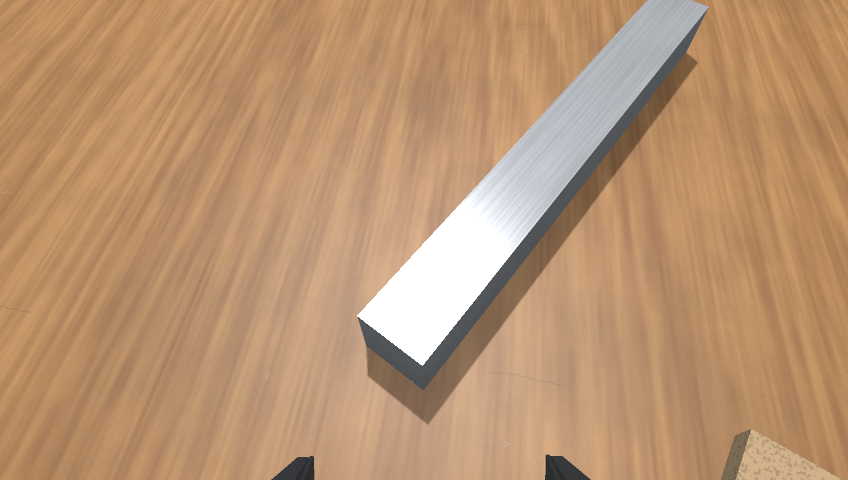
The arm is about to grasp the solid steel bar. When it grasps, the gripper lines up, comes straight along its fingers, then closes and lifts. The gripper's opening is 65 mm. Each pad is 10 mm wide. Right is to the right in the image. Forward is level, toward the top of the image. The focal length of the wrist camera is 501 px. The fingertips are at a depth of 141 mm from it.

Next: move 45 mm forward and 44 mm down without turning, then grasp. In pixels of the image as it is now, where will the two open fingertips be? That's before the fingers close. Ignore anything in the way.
[349, 367] and [510, 366]

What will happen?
It slips out as the fingers close.
